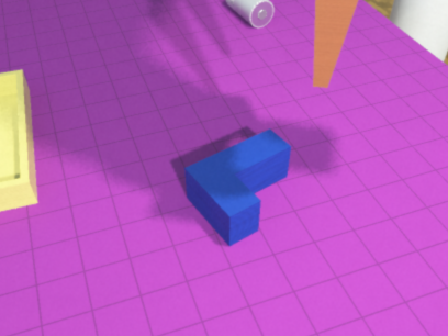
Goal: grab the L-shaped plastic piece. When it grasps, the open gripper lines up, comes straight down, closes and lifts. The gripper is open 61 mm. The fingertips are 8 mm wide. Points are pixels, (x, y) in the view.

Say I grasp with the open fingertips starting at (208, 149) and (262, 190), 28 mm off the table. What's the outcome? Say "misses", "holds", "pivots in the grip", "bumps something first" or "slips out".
holds
